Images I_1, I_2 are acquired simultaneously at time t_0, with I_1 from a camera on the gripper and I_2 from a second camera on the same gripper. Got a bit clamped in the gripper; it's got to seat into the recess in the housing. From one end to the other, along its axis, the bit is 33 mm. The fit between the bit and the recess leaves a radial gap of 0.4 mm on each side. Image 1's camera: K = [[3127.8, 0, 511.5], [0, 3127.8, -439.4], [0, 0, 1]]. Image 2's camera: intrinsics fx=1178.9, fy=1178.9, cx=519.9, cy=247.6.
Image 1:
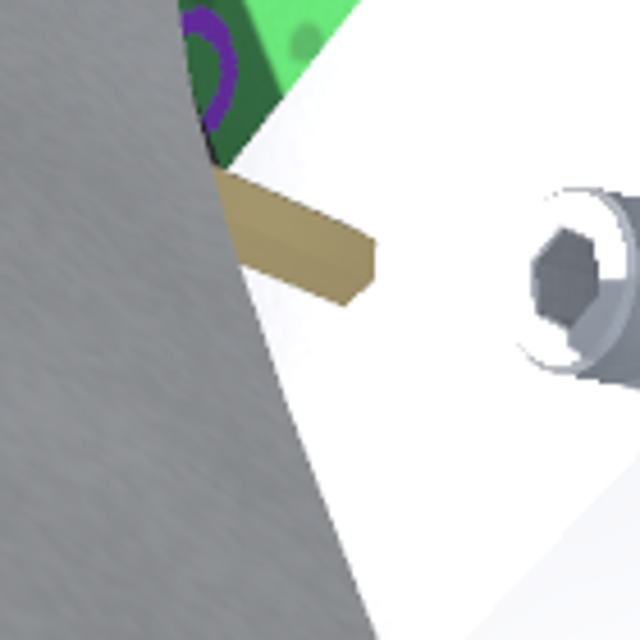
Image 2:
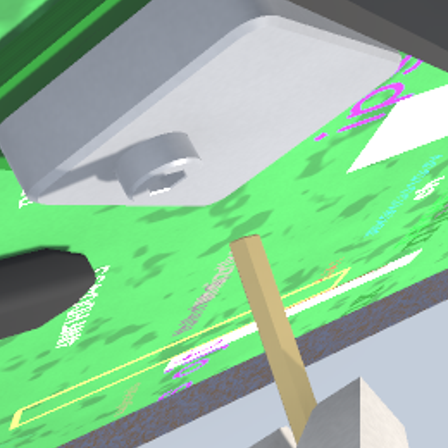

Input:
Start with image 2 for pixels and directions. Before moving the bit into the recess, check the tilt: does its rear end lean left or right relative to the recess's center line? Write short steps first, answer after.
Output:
Tip at (243, 239)
20 mm back along its center line: (304, 417)
If it were straight, that would be at (334, 402)
The difference has a component of 33.6 px left
At about 9.77 px/mm, that's 33.6 / 9.77 = 3.4 mm
Its rear end leans asin(3.4 / 20) = 10° that way, so its tip points right
So: left
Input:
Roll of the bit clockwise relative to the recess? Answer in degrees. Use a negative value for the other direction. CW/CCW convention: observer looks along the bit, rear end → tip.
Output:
2
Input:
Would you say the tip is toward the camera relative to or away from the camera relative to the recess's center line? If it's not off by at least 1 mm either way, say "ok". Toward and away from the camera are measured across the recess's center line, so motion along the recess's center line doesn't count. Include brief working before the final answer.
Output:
Image 2: tip at (243, 239), recess at (166, 182)
Image 1: tip at (349, 267), recess at (564, 277)
Let g be the gap along the axis, d the offset away from image 2's camera, and s the offset to the right in image 2
s ≈ 4.2 mm
In image 2 it looks 8.9 mm out along the axis: 0.95 g + 0.32 d - 0.01 s = 8.9
In image 1 it looks 1.5 mm across the axis (down is positive): -0.93 d + 0.37 s = 1.5
Solving: g = 9.4 mm, d = 0.1 mm
So: ok
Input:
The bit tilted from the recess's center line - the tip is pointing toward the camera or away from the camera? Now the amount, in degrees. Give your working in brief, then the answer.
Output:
If it were straight, the bit would be seen about 75° from end-on
It's seen about 80° from end-on
Its rear end leans 80 - 75 = 5° away from the camera, so its tip points toward the camera
So: toward, 5°
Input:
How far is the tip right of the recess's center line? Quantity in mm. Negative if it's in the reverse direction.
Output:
4.2
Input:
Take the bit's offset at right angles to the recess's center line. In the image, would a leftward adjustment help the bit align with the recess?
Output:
Yes
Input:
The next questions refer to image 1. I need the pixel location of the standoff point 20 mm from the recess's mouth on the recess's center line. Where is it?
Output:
(225, 207)
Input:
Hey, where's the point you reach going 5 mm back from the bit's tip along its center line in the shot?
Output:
(277, 236)
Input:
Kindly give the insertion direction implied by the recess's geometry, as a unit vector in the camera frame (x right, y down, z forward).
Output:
[0.72, 0.29, 0.63]
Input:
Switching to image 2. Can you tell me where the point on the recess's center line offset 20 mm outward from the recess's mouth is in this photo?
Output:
(255, 343)
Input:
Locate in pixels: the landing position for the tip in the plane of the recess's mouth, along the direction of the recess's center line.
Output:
(202, 165)
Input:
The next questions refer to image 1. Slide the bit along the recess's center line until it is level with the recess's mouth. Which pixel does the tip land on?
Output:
(501, 297)
